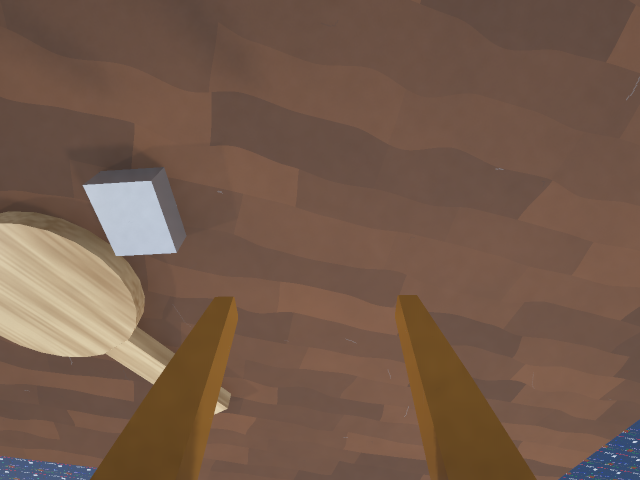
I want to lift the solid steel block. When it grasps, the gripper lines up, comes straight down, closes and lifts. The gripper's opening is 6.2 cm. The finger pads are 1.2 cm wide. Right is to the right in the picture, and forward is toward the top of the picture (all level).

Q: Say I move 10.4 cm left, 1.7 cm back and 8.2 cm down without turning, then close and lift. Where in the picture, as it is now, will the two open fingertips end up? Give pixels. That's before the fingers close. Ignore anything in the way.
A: (95, 230) and (197, 229)

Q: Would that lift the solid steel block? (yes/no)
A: yes
